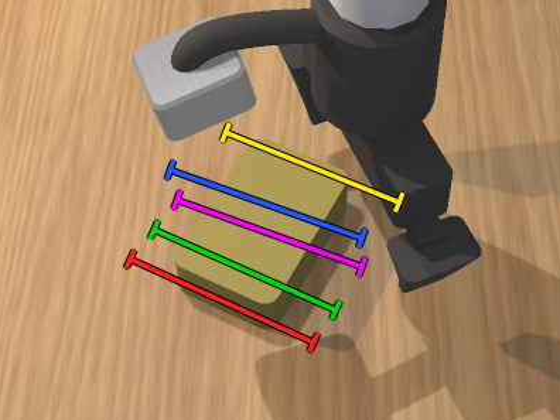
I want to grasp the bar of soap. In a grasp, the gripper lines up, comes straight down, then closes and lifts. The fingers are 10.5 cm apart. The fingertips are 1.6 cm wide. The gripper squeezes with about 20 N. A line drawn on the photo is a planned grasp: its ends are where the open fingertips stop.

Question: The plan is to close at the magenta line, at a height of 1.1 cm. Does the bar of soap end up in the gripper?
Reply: Yes
